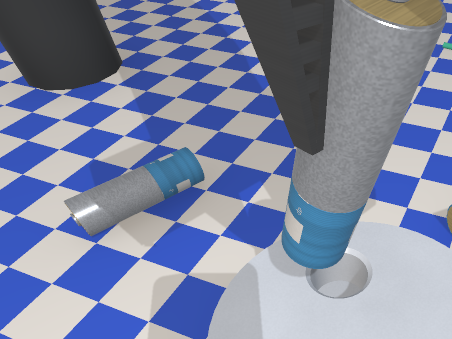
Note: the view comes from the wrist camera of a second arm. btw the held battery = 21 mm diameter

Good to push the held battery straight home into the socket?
Not yet. Swing the held battery's top 14° left and 8° away from the camera, pivoting on its tip. Shift the held battery 8.1 mm right and 5.0 mm away from the camera. Then guide it straight in.
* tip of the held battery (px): (313, 242)
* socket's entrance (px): (339, 271)
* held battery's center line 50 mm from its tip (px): (356, 102)
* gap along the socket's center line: 21.7 mm
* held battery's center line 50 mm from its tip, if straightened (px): (298, 79)
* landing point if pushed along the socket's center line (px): (317, 282)
